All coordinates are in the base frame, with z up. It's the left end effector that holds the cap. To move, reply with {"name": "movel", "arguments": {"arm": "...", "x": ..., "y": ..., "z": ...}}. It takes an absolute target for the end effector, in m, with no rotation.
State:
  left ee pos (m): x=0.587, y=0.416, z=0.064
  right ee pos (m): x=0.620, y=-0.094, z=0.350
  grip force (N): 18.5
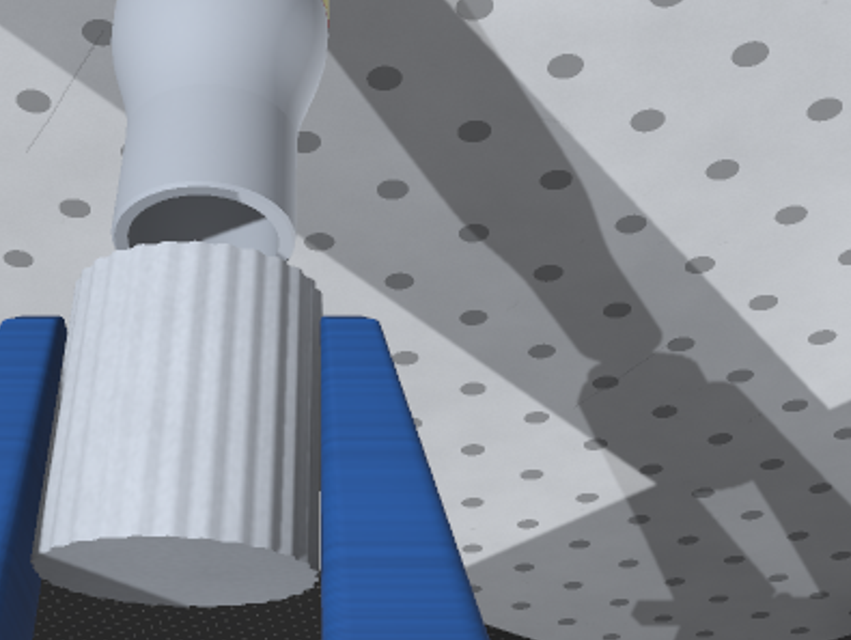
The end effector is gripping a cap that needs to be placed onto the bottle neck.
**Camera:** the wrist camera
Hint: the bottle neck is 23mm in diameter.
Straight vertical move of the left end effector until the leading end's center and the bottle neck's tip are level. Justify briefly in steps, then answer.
Now at x=0.587, y=0.416, z=0.064
Move by x=0.000, y=0.000, z=-0.008
x: 0.587 + 0.000 = 0.587
y: 0.416 + 0.000 = 0.416
z: 0.064 - 0.008 = 0.056
So: {"name": "movel", "arguments": {"arm": "left", "x": 0.587, "y": 0.416, "z": 0.056}}
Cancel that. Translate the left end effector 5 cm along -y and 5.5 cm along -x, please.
{"name": "movel", "arguments": {"arm": "left", "x": 0.532, "y": 0.366, "z": 0.064}}
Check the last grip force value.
18.5 N
